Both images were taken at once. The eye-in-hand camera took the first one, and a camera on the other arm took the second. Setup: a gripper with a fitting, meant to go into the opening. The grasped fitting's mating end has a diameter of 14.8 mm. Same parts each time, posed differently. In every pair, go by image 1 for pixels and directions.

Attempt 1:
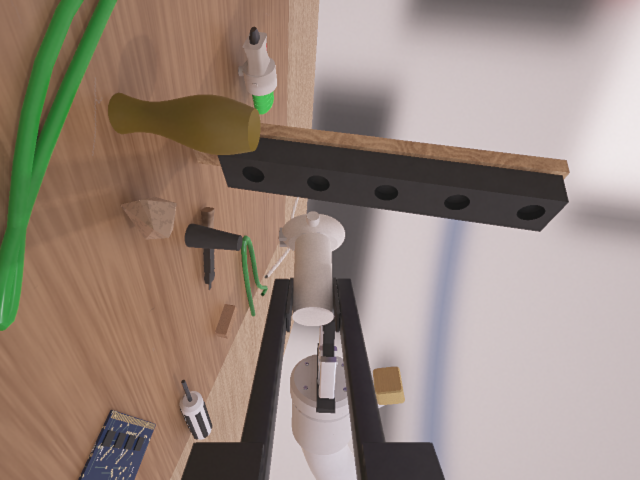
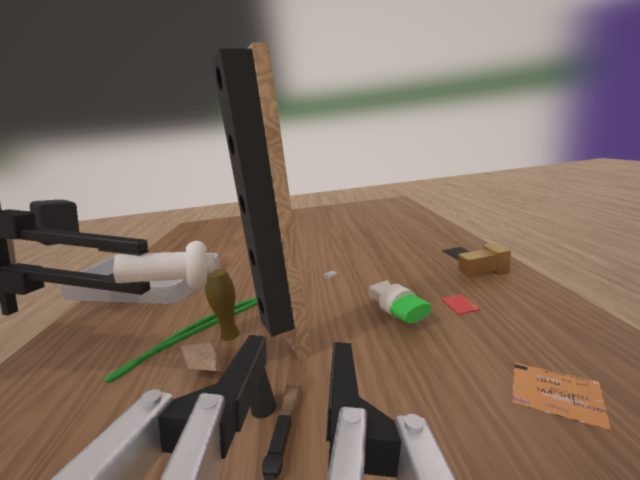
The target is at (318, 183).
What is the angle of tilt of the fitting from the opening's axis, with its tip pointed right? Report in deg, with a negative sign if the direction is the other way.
-10

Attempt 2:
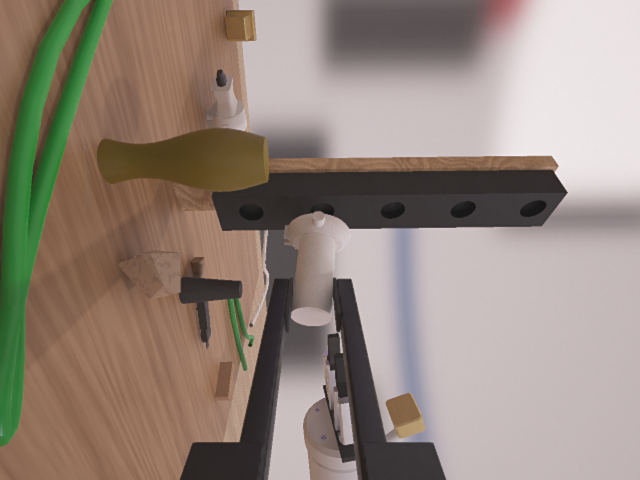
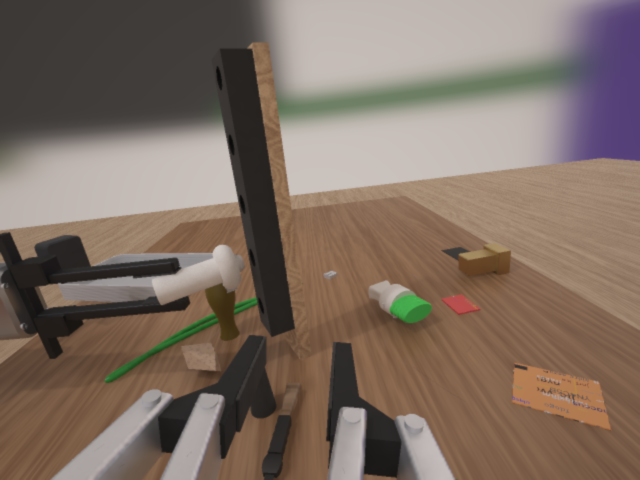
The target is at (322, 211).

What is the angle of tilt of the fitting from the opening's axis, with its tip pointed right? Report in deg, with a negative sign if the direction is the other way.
5

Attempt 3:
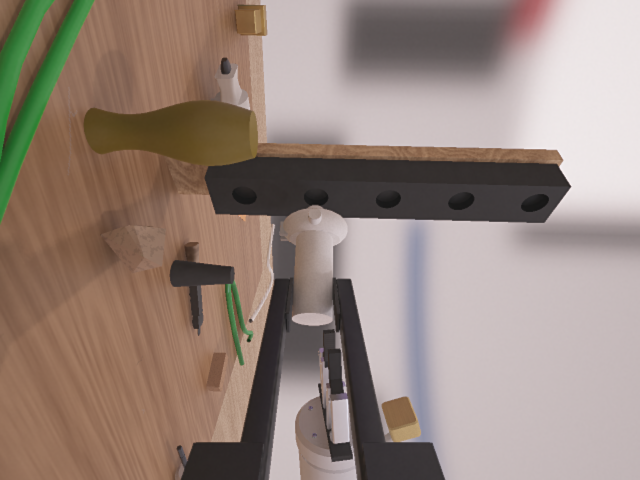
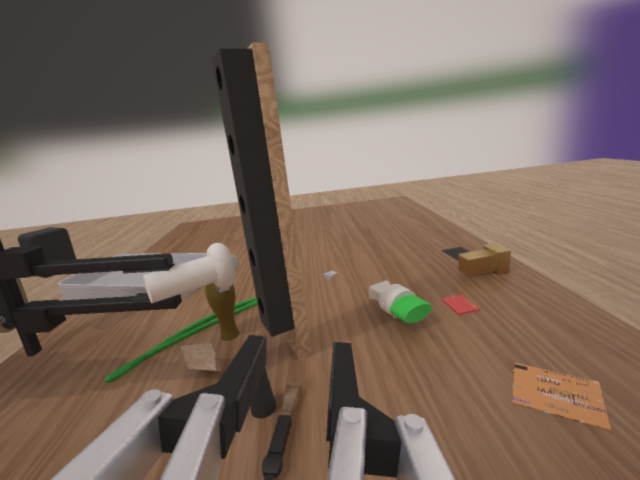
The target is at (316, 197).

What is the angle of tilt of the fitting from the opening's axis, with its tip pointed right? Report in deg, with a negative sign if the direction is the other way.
-1

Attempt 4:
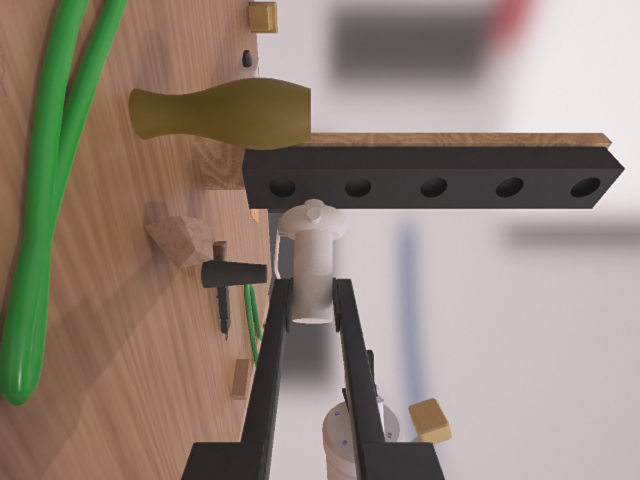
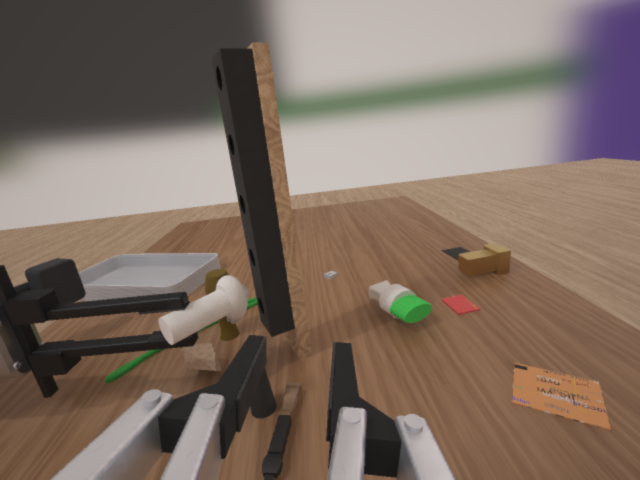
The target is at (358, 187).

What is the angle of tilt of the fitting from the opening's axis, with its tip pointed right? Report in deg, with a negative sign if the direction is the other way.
3

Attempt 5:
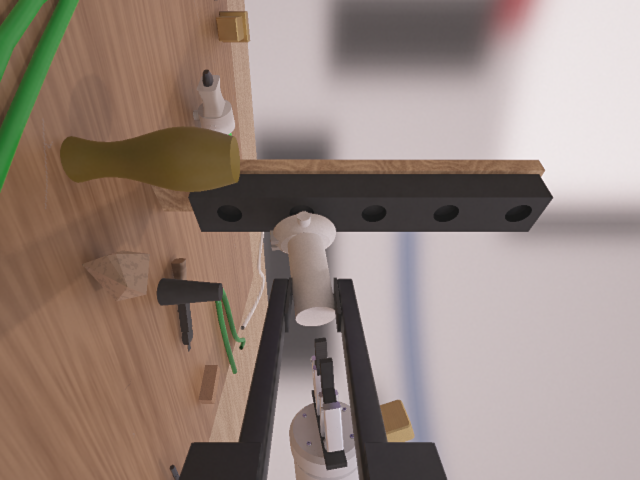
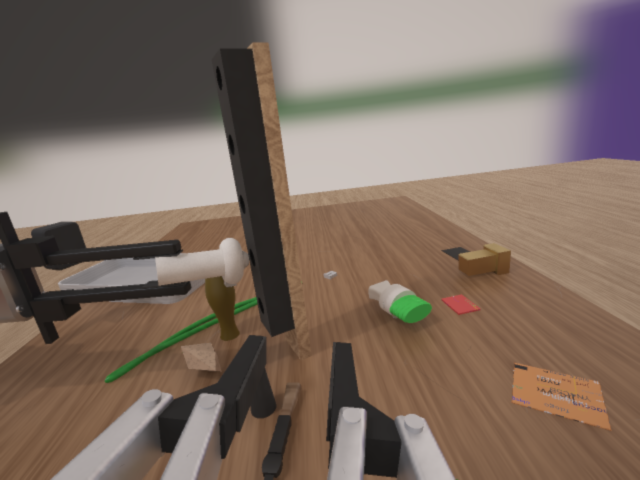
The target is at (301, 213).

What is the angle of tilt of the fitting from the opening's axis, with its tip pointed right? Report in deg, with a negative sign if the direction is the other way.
-7

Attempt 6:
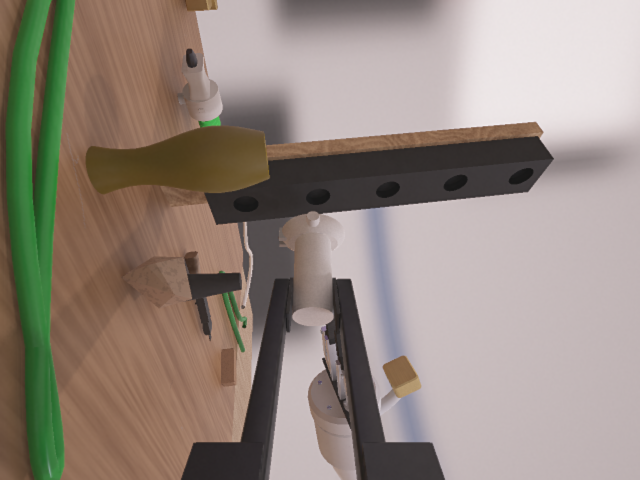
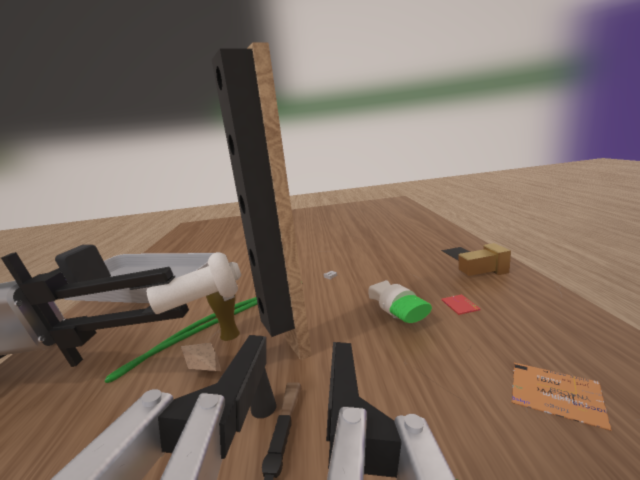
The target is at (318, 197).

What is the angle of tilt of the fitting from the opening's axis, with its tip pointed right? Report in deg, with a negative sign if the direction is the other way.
7
